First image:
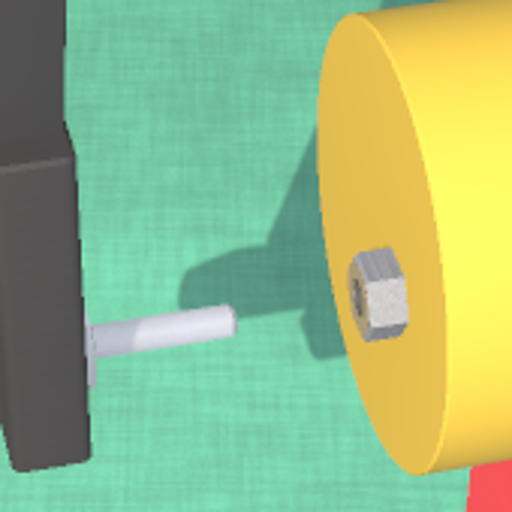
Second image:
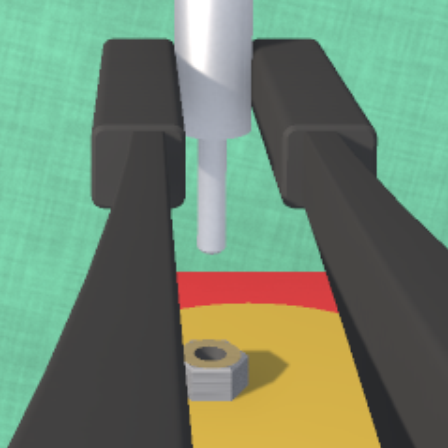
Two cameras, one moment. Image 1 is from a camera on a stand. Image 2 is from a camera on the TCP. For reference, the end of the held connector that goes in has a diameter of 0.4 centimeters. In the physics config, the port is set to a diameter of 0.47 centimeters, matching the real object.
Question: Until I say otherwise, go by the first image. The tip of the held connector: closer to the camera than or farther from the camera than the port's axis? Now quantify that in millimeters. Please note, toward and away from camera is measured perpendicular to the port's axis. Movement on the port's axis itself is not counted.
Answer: Farther, 0.2 mm

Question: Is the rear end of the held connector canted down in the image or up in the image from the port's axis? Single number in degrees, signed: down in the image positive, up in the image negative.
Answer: 0

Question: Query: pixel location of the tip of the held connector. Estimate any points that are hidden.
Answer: (234, 319)

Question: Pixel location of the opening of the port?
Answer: (358, 298)

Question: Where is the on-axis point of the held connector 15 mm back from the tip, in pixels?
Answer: (111, 338)

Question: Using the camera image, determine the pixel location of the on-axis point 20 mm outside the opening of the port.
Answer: (197, 323)

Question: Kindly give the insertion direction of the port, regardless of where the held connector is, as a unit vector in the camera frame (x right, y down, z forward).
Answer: [0.97, -0.17, 0.19]

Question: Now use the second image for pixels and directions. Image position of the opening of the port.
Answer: (210, 353)

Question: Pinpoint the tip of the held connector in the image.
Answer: (211, 250)

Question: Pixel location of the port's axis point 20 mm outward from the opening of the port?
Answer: (211, 220)

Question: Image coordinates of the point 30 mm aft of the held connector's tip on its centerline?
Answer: (213, 44)

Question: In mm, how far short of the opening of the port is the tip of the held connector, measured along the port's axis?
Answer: 15.4 mm

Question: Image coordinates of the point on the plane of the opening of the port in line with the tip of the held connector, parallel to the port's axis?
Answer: (210, 352)

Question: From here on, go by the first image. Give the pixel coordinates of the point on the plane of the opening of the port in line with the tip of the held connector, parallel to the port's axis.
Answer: (358, 300)
